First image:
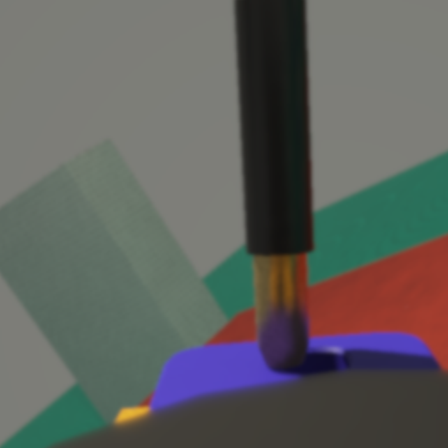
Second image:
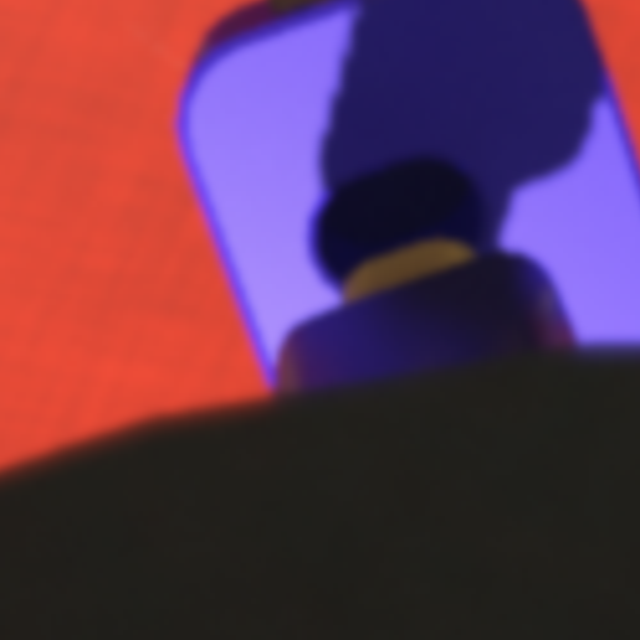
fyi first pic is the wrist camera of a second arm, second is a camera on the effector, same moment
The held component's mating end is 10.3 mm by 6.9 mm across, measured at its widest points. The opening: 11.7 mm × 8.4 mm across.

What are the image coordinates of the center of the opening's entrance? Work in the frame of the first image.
(317, 359)
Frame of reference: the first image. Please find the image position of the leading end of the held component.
(284, 359)
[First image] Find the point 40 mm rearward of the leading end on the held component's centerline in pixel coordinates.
(271, 47)
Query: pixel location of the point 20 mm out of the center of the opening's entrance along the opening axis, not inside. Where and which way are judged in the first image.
(308, 210)
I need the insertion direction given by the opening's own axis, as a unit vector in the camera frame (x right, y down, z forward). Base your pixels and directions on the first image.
[0.05, 0.97, 0.22]
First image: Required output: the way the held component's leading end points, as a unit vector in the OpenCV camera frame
[0.03, 0.98, 0.22]
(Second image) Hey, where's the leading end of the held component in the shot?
(413, 291)
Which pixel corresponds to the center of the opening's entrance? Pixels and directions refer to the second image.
(399, 228)
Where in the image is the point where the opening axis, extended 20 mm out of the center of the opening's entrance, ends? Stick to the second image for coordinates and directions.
(411, 301)
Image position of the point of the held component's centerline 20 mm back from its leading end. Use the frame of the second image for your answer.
(424, 364)
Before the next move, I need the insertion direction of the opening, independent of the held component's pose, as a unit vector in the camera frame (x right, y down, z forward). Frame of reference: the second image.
[-0.12, -0.15, 0.98]
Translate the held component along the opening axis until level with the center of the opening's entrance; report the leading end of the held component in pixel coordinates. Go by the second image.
(413, 290)
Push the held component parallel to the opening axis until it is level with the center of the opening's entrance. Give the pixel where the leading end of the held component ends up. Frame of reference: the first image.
(284, 361)
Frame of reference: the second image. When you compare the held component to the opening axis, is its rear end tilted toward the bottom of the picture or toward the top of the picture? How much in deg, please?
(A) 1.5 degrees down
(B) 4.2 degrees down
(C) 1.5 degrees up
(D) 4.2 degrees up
C
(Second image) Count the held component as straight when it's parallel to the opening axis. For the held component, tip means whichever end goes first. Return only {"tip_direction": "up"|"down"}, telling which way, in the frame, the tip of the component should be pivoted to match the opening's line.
{"tip_direction": "up"}
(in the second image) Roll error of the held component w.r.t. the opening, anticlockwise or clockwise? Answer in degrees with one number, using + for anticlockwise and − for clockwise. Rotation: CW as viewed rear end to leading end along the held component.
-0.1
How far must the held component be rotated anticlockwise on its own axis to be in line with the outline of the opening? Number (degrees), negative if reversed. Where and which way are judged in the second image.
0.1
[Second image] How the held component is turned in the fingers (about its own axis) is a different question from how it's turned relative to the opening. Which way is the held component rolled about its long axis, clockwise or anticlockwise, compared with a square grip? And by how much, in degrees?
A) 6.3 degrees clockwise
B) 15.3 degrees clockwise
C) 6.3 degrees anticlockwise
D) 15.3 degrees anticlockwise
D
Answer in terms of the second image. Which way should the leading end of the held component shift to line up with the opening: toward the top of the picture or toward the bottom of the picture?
up
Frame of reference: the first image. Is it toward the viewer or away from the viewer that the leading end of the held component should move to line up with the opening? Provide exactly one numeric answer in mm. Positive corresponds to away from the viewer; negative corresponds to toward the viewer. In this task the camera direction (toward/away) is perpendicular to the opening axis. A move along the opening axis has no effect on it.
0
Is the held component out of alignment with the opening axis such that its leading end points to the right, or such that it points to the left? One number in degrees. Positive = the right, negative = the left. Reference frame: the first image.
-1.6
